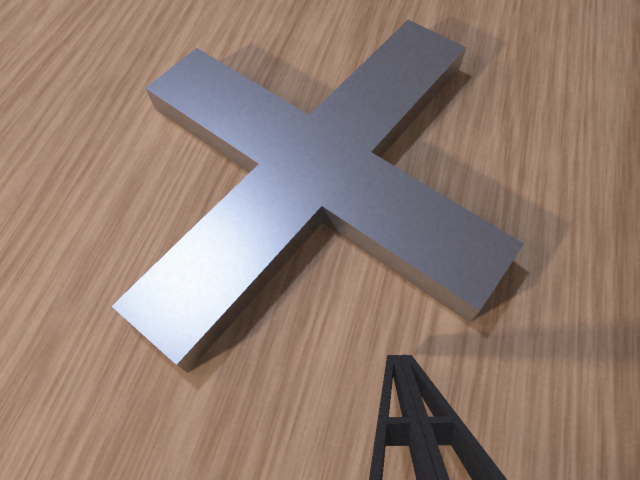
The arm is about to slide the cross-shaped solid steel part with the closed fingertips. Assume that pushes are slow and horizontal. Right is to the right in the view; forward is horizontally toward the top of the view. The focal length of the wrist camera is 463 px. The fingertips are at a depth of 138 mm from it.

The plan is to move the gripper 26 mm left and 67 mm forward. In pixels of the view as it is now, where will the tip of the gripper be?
(313, 176)

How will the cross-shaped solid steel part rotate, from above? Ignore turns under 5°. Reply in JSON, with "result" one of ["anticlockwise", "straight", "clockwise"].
{"result": "straight"}
